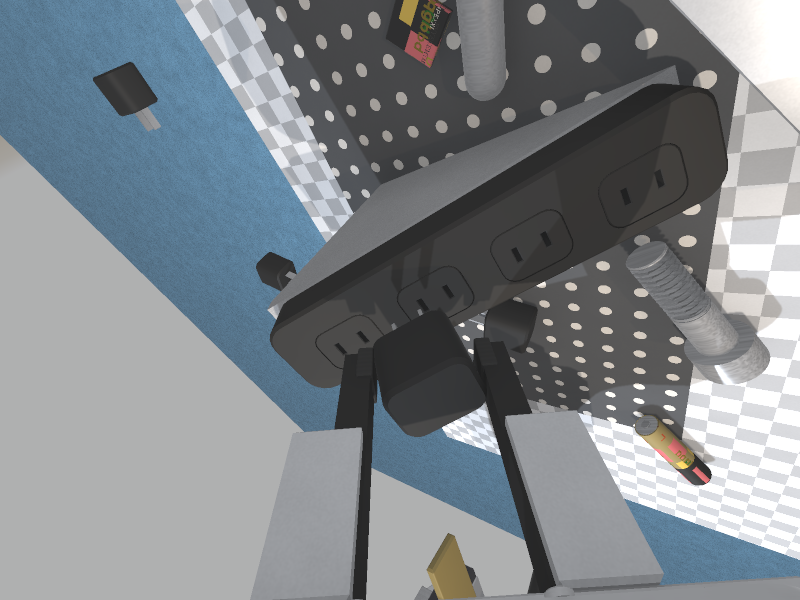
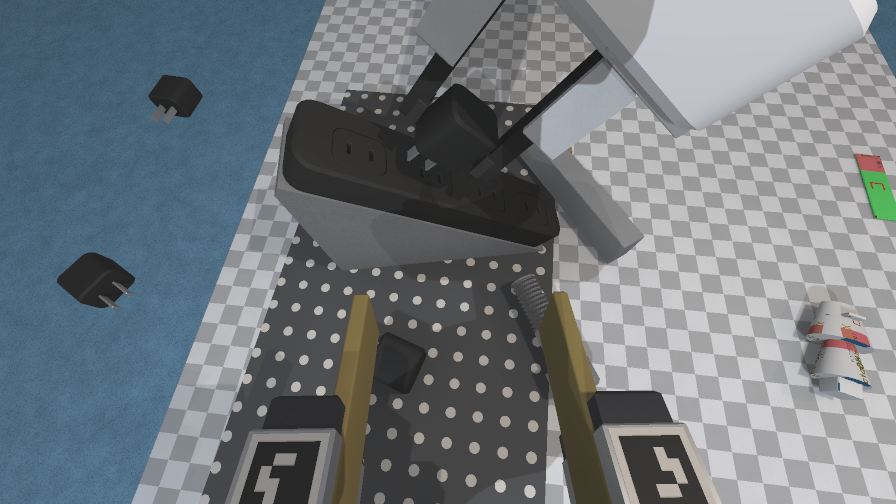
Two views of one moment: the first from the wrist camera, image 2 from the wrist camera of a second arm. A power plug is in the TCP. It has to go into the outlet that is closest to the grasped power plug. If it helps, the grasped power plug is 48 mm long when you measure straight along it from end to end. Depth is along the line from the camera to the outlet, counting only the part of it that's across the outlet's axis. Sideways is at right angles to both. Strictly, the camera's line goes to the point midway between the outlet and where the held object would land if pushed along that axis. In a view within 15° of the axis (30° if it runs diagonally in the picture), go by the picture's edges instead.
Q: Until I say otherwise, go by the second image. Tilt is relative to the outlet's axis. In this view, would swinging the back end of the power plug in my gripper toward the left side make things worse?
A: No
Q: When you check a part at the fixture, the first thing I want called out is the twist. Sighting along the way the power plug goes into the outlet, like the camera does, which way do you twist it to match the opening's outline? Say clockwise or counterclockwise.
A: counterclockwise
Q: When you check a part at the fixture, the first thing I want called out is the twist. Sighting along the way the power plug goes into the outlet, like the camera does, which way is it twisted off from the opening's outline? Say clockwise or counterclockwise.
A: clockwise
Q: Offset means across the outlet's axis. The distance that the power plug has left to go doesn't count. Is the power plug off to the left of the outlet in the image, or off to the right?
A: It's off to the left.
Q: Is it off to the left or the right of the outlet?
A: left
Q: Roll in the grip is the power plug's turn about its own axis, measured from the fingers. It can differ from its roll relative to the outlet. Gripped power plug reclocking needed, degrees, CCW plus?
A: -22°
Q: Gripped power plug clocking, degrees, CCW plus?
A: +22°
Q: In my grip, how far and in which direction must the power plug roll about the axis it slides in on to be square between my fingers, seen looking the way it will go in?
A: 22° clockwise
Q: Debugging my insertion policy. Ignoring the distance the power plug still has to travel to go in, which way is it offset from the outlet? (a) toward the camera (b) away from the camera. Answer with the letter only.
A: a
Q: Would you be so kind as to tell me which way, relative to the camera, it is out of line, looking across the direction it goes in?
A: Toward the camera
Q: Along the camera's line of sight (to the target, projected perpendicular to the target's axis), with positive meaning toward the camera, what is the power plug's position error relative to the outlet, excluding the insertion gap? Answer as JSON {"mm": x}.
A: {"mm": 8}
